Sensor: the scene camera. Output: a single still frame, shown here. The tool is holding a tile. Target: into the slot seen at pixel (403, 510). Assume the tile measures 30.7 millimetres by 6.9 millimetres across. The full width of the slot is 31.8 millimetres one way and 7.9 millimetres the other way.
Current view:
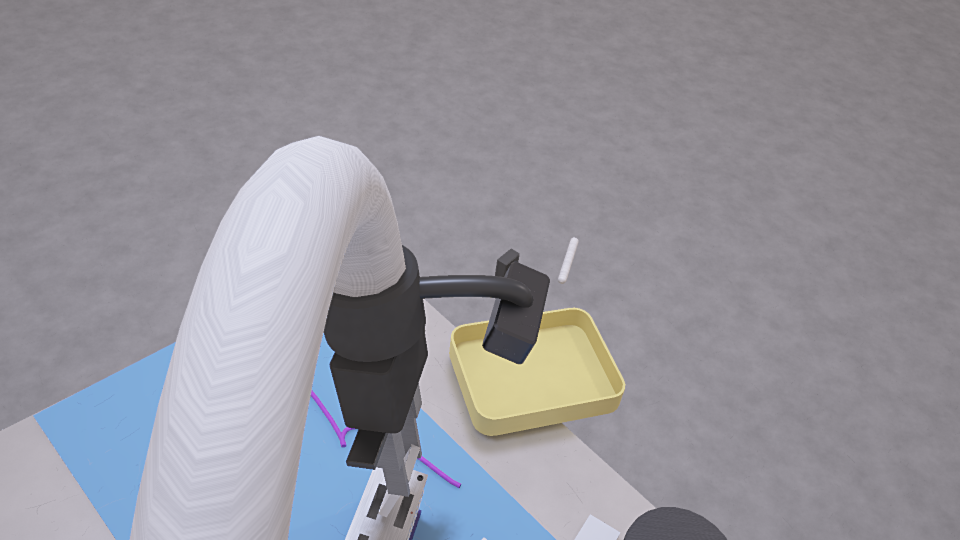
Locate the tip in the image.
(387, 499)

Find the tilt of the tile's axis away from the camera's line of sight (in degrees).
32 deg

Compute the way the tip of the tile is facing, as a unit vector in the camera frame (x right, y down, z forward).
[-0.36, 0.65, 0.67]

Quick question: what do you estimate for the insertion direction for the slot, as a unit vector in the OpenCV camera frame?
[-0.19, 0.68, 0.70]

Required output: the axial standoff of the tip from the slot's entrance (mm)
7.2 mm

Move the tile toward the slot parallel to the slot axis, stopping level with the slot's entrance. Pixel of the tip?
(386, 503)

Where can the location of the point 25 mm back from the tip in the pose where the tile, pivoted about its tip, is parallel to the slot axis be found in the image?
(391, 483)

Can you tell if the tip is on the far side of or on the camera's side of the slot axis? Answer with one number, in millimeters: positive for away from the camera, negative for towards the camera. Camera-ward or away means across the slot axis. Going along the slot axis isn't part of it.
1.9

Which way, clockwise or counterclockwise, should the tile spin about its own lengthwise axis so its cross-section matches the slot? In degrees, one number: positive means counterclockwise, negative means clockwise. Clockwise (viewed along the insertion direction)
-2

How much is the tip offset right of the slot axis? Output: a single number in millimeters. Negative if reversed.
-14.5

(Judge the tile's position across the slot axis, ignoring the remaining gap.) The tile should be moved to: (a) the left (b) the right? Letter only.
b

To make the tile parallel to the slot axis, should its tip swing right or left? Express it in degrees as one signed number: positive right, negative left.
10

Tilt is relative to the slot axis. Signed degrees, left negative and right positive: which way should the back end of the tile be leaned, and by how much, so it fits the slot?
-10°
